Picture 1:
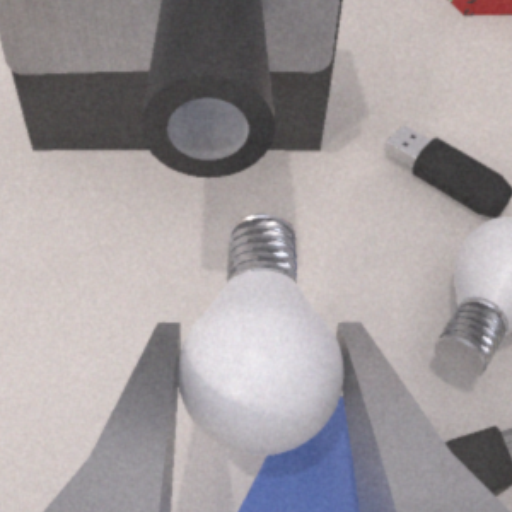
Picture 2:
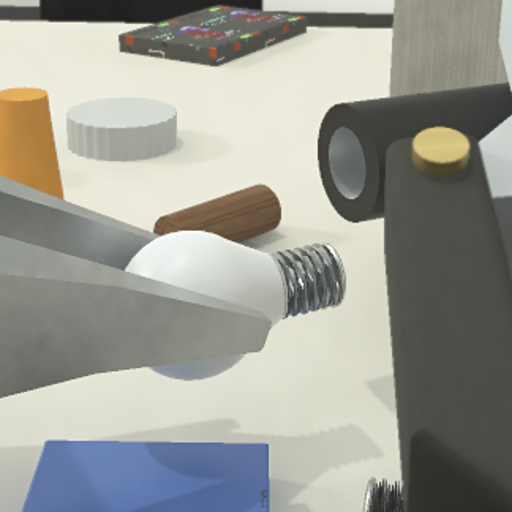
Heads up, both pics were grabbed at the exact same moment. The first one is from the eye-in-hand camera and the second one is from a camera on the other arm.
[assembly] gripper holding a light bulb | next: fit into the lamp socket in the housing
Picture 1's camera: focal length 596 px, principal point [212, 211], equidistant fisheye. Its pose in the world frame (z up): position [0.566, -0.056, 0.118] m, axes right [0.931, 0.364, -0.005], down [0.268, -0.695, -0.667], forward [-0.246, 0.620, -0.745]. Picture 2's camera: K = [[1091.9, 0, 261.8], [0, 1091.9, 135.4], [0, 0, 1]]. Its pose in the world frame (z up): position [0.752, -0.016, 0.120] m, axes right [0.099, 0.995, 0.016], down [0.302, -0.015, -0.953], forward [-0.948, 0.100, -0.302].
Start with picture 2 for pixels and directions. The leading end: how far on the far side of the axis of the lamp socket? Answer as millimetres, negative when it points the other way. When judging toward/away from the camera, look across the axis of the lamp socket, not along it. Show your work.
Picture 2: leading end at [331, 273], lamp socket at [346, 163]
Picture 1: leading end at [262, 232], lamp socket at [207, 130]
Let g be the gap along the axis, d the offset away from picture 2's camera, and s the offset downward in picture 2
s ≈ 22.4 mm
In picture 2 it looks 6.6 mm out along the axis: 0.87 g + 0.49 d - 0.03 s = 6.6
In picture 1 it looks 11.7 mm across the axis (right is positive): -0.89 d + 0.45 s = 11.7
Solving: g = 9.4 mm, d = -1.8 mm
Answer: -1.8
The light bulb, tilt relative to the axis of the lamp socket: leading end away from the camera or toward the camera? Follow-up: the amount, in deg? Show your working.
Leading end at [331, 273]
20 mm back along its center line: [243, 293]
If it were straight, that would be at [245, 291]
The difference has a component of 2.1 px away from the camera
At about 1.97 px/mm, that's 2.1 / 1.97 = 1.1 mm
Its tail end leans asin(1.1 / 20) = 3° that way, so its leading end points toward the camera
Answer: 3° toward
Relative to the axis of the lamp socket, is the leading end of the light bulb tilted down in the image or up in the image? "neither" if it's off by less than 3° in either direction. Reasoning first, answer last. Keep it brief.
Leading end at [331, 273]
20 mm back along its center line: [243, 293]
If it were straight, that would be at [245, 291]
The difference has a component of 1.8 px down in the image
At about 5.02 px/mm, that's 1.8 / 5.02 = 0.4 mm
Its tail end leans asin(0.4 / 20) = 1° that way, so its leading end points up in the image
Answer: neither
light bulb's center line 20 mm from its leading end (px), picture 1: [261, 317]
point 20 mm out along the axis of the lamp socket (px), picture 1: [205, 207]
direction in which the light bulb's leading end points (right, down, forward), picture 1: [0.05, -0.77, 0.64]
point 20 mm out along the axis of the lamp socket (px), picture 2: [263, 175]
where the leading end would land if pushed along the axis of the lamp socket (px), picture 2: [369, 266]
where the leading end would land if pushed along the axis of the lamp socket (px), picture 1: [260, 200]
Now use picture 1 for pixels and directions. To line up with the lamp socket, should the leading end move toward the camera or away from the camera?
toward
